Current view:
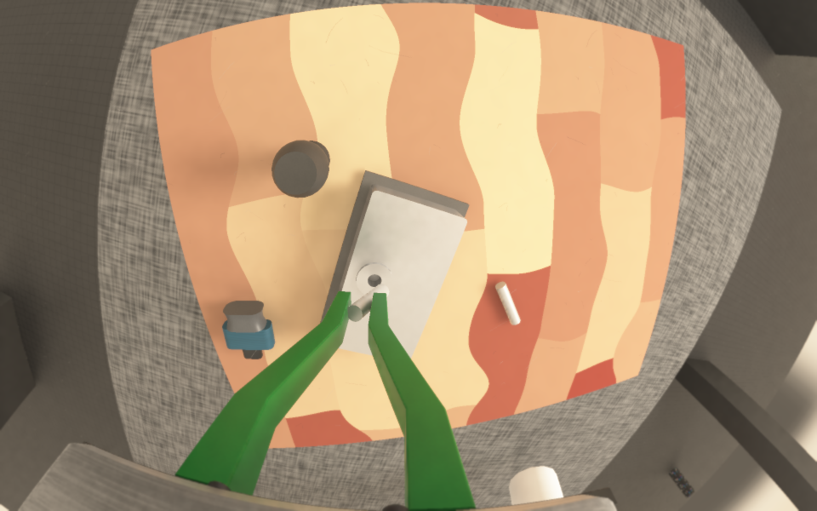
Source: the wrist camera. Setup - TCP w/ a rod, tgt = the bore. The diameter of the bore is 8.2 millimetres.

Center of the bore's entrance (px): [374, 280]
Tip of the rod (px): [382, 291]
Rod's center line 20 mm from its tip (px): [368, 302]
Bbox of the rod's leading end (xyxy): [375, 284, 389, 298]
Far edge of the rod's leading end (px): [382, 298]
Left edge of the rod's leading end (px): [375, 291]
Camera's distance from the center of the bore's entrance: 20.6 cm
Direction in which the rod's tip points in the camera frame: [0.28, -0.18, 0.94]
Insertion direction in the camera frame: [-0.14, -0.36, 0.92]
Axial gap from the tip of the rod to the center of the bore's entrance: 16.2 mm
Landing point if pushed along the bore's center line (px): [380, 278]
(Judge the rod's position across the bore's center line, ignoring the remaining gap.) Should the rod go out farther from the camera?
Yes
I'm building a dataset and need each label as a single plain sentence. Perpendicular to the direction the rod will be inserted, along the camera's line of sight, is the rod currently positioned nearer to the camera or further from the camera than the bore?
It is positioned nearer to the camera.
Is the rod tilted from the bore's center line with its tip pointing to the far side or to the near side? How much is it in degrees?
13° to the far side
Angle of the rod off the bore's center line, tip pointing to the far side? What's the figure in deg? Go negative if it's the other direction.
13
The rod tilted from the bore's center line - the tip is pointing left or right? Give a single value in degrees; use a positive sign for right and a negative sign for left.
23
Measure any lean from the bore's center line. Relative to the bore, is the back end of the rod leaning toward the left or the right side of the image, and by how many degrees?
Toward the left side, 23 degrees
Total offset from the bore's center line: 3.5 mm
